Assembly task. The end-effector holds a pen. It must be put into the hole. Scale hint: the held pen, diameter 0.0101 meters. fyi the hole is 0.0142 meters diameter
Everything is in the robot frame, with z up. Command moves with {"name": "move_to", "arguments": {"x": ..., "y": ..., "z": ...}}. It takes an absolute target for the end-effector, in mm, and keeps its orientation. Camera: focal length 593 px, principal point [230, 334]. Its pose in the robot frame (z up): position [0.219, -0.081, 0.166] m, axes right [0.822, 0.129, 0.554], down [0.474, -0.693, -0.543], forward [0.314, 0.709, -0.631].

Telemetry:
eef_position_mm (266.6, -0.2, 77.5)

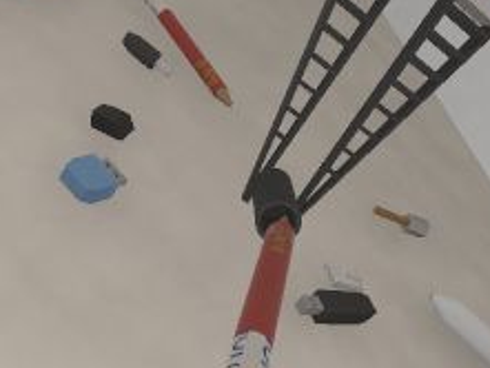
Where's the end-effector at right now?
(266.6, -0.2, 77.5)
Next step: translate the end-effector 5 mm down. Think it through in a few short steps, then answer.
Now at (266.6, -0.2, 77.5)
Move by (0.0, 0.0, -5.0)
x: 266.6 + 0.0 = 266.6
y: -0.2 + 0.0 = -0.2
z: 77.5 - 5.0 = 72.5
=> {"name": "move_to", "arguments": {"x": 266.6, "y": -0.2, "z": 72.5}}
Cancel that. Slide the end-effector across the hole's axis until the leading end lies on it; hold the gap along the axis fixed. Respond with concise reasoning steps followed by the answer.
Now at (266.6, -0.2, 77.5)
Move by (2.5, -1.4, -5.9)
x: 266.6 + 2.5 = 269.1
y: -0.2 - 1.4 = -1.6
z: 77.5 - 5.9 = 71.6
=> {"name": "move_to", "arguments": {"x": 269.1, "y": -1.6, "z": 71.6}}
